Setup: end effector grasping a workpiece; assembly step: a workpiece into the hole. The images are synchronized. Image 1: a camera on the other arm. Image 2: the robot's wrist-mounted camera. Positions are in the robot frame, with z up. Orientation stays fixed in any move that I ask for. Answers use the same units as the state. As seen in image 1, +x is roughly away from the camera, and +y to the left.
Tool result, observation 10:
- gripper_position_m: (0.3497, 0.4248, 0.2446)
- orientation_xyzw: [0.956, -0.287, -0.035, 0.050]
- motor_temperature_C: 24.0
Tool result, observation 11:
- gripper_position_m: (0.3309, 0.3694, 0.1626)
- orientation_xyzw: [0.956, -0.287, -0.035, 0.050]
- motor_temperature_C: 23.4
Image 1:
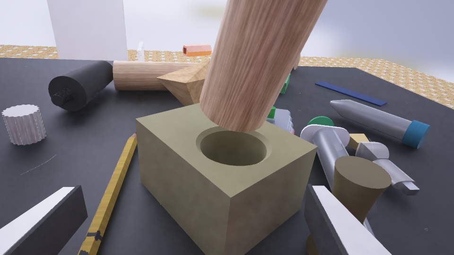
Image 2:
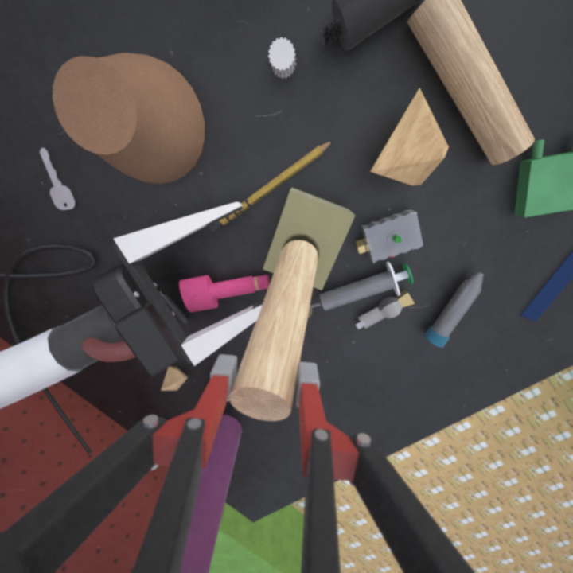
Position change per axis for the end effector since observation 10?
(-0.0188, -0.0554, -0.0820)
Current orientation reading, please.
[0.956, -0.287, -0.035, 0.050]
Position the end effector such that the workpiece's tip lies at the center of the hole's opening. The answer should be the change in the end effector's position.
(-0.0014, -0.0020, -0.0173)
